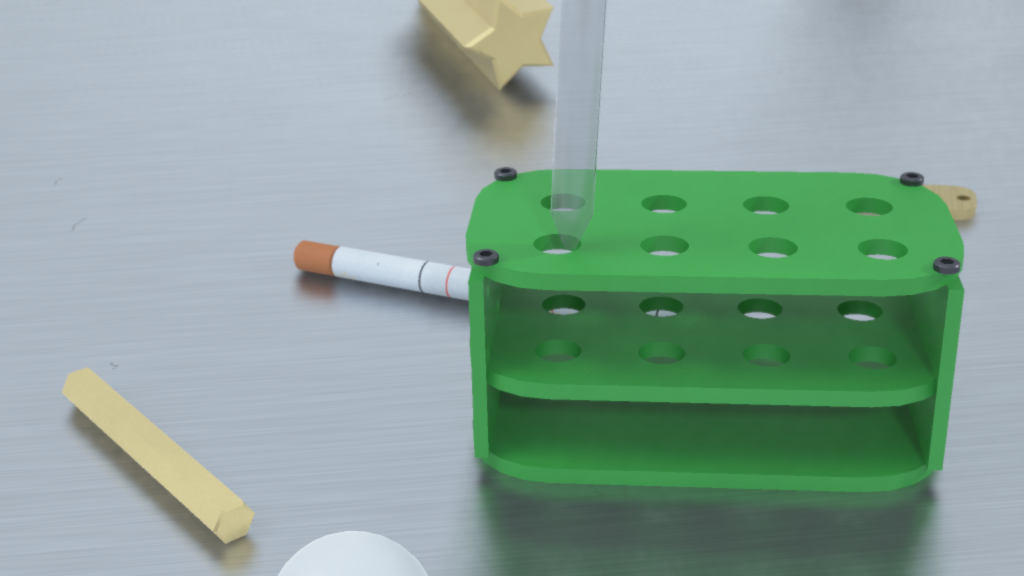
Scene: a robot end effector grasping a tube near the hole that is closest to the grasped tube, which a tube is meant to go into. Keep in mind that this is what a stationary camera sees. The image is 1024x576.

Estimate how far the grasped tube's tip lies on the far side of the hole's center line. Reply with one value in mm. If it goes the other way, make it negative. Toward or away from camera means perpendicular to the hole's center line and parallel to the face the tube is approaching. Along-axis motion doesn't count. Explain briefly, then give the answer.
Tip at (570, 247), hole at (557, 243)
Gap along the axis ≈ 0.2 mm
Pushed straight in, it lands at (570, 248)
Its miss has a component of 5.2 px nearer to the camera
Scale that way ≈ 2.05 px/mm
Offset = 5.2 / 2.05 = 2.5 mm
Final answer: -2.5

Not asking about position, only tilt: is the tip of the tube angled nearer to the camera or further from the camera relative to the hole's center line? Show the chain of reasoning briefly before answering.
Tip at (570, 247)
50 mm back along its center line: (583, 2)
If it were straight, that would be at (569, 4)
The difference has a component of 2.1 px further from the camera
At about 1.45 px/mm, that's 2.1 / 1.45 = 1.4 mm
Its top leans asin(1.4 / 50) = 2° that way, so its tip points nearer to the camera
Final answer: nearer

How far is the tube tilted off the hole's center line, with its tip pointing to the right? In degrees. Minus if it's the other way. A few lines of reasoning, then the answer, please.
Tip at (570, 247)
50 mm back along its center line: (583, 2)
If it were straight, that would be at (569, 4)
The difference has a component of 14.8 px to the right
At about 5.34 px/mm, that's 14.8 / 5.34 = 2.8 mm
Its top leans asin(2.8 / 50) = 3° that way, so its tip points to the left
Final answer: -3

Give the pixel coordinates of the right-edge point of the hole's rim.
(581, 243)

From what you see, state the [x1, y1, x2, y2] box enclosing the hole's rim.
[533, 233, 581, 253]

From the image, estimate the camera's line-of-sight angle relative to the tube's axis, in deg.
67 degrees

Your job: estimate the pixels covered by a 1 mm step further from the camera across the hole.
2.0
